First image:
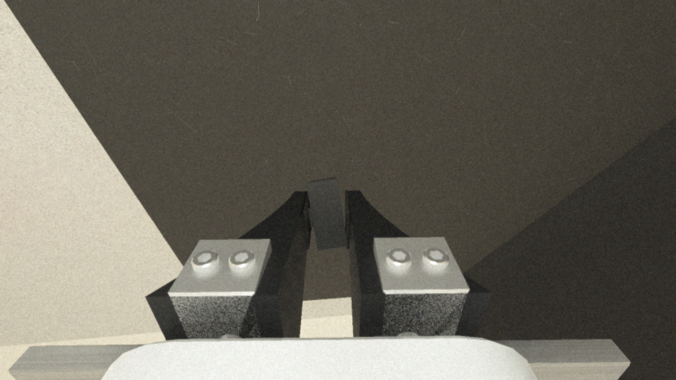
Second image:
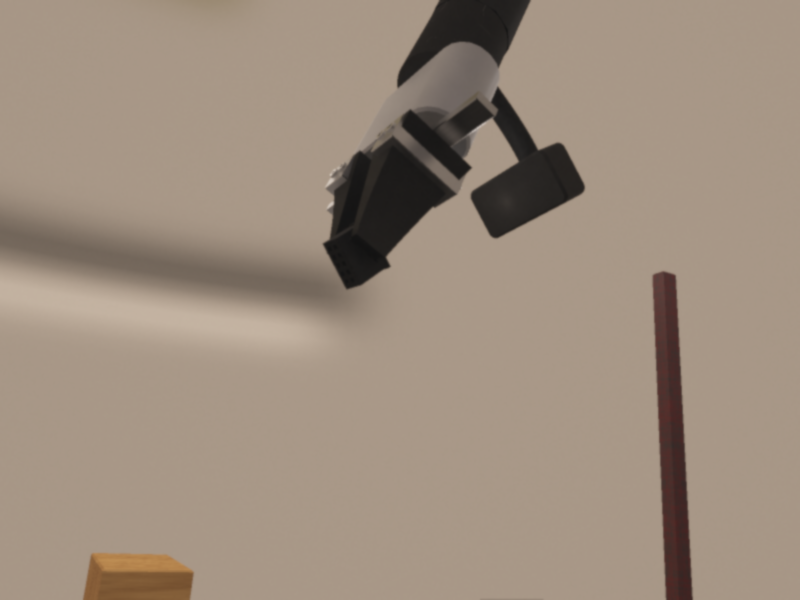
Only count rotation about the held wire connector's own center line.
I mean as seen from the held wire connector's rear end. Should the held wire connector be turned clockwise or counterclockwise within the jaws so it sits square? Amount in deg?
clockwise, 8°
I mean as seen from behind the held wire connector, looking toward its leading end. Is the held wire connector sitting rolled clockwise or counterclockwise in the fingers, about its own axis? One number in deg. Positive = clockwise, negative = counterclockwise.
-8
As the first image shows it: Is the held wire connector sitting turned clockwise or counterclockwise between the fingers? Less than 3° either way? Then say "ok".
counterclockwise
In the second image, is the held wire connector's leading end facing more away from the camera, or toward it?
toward
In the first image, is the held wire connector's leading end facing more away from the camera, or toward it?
away
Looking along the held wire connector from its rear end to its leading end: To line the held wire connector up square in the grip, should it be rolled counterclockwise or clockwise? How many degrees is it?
clockwise, 8°
